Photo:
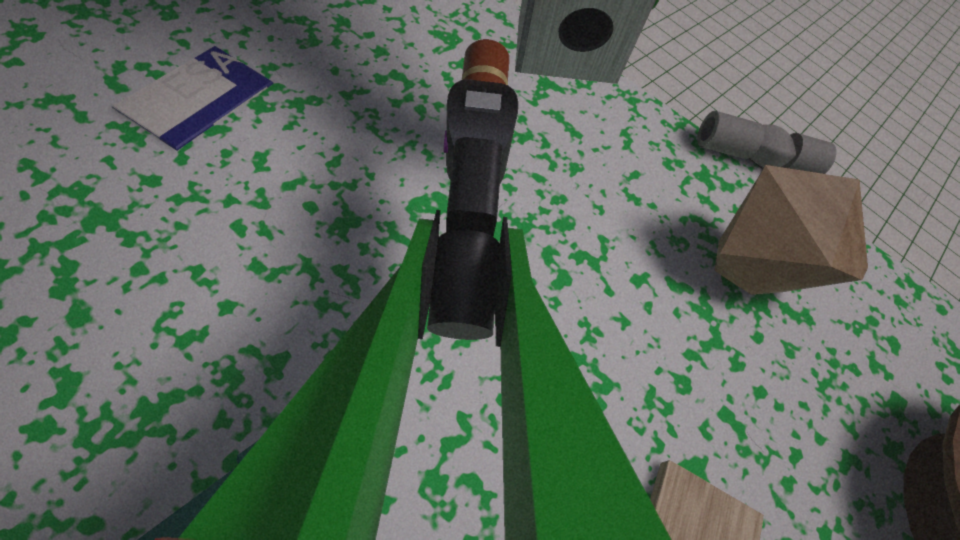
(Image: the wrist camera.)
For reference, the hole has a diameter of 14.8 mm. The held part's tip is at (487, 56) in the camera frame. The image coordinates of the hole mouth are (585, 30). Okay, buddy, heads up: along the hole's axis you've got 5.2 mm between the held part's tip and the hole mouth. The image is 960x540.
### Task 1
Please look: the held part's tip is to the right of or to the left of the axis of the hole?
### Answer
Left

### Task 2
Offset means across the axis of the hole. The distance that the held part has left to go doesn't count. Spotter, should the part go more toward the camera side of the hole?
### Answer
Yes

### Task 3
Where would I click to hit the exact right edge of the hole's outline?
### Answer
(610, 31)

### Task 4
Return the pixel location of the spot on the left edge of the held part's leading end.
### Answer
(465, 55)

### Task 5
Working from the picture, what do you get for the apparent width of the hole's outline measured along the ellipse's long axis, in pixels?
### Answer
50

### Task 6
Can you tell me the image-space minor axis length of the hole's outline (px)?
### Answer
38

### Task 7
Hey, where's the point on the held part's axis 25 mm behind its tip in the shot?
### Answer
(480, 120)

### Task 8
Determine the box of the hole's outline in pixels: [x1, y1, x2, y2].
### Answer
[561, 10, 610, 49]

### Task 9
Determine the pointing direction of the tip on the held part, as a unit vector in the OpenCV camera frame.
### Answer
[0.08, -0.93, 0.36]

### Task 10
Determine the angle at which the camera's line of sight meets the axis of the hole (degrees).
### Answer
43.0

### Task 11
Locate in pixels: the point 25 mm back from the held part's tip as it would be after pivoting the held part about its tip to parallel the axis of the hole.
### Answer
(480, 120)

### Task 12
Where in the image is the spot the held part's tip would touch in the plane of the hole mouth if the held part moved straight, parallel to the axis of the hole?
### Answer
(488, 43)
